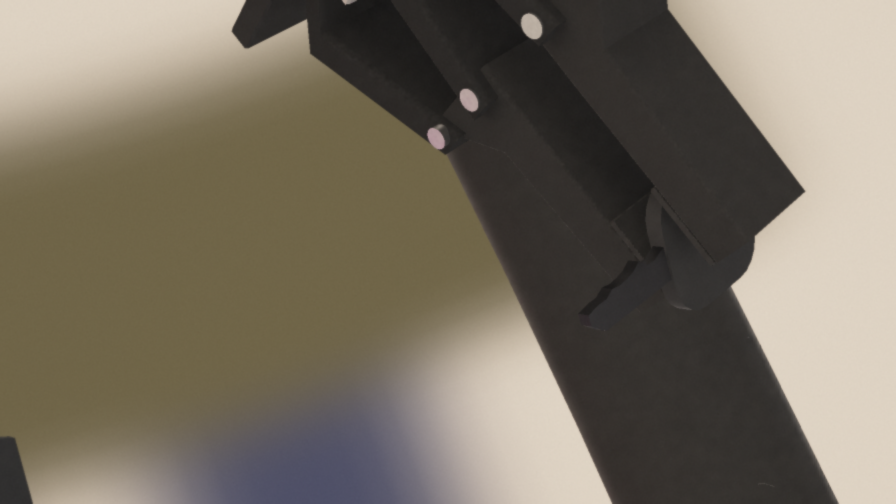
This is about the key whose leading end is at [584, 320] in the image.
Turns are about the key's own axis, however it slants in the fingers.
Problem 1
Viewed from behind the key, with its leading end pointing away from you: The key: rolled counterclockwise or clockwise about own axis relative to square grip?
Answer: Counterclockwise

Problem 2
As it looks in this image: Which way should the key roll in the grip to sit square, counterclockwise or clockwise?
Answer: Counterclockwise

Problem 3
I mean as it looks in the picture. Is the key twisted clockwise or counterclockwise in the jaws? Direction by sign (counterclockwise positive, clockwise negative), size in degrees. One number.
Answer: -32

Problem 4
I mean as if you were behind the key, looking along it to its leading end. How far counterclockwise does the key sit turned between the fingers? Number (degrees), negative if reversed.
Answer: 32
